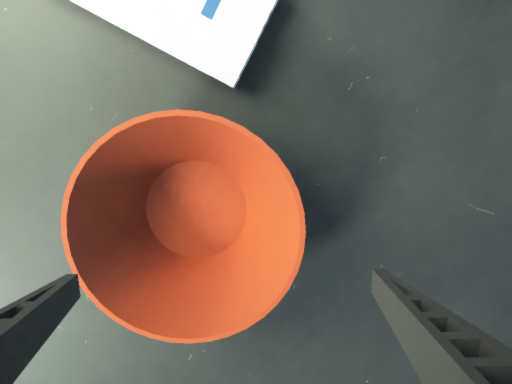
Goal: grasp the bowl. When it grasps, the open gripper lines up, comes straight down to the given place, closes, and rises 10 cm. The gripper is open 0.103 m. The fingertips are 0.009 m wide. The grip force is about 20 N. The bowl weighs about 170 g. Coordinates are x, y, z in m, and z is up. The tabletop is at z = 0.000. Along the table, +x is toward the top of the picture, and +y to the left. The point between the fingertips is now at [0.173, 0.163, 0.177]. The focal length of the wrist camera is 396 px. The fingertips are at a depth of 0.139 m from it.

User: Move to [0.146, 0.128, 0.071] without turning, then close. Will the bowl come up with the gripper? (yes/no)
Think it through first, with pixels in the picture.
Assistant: Open fingertips: [211, 250] and [374, 248]
Their height above the table: 0.071 m
Way in: clear.
Between the pads: nothing. They close 0.008 m short of it.
Answer: no
